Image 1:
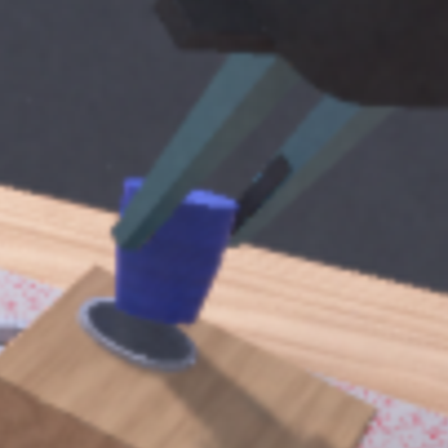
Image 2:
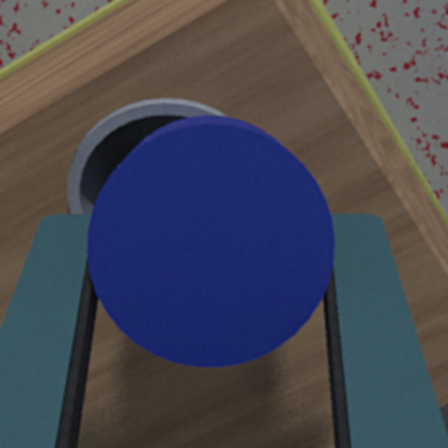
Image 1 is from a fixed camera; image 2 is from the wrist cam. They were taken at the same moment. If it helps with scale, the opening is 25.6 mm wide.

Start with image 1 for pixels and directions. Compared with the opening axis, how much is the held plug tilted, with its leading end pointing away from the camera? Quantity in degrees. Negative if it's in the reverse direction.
-14
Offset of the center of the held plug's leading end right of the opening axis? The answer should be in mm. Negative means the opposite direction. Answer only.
1.9
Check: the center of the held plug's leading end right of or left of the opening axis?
right
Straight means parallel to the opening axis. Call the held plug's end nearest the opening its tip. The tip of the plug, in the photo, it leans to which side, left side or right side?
right
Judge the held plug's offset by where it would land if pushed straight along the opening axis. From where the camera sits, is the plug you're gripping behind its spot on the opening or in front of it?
Behind
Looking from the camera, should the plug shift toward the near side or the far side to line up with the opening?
Near side
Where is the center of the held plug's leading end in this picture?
(155, 313)
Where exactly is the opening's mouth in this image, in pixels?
(139, 331)
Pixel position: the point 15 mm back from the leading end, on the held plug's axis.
(169, 250)
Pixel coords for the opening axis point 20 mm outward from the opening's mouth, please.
(171, 257)
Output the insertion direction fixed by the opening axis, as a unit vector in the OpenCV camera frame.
[-0.35, 0.80, 0.48]
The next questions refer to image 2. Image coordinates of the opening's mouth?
(168, 196)
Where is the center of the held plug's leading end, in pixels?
(208, 192)
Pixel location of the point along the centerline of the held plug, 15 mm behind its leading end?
(209, 217)
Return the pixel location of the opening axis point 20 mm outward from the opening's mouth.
(156, 277)
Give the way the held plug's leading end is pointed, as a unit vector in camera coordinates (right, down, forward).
[-0.03, -0.06, 1.00]
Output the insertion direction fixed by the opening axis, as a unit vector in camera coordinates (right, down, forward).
[0.02, -0.36, 0.93]
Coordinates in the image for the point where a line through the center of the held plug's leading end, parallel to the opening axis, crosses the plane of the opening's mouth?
(209, 181)
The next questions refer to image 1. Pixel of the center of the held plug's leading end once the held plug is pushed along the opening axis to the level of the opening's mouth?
(150, 325)
